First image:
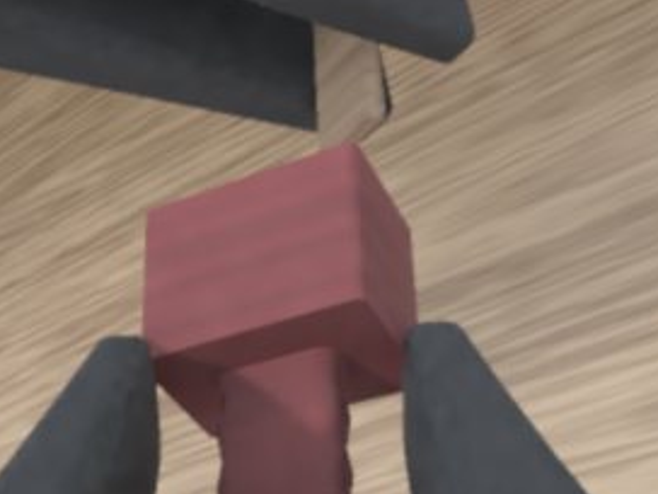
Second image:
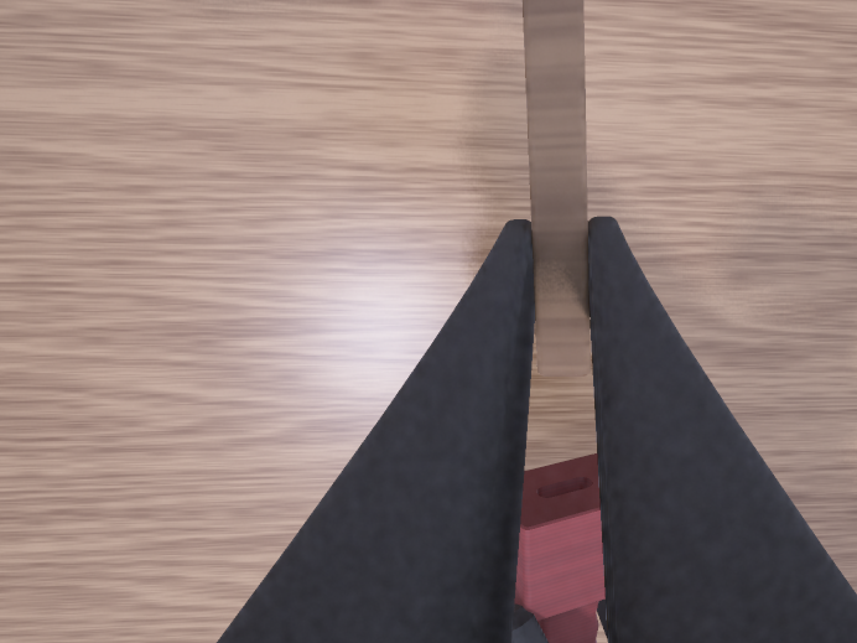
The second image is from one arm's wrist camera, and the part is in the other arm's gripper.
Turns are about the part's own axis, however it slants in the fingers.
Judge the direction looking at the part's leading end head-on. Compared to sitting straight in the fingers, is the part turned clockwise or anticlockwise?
clockwise
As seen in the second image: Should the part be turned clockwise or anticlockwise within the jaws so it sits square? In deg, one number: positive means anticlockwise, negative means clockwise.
+23
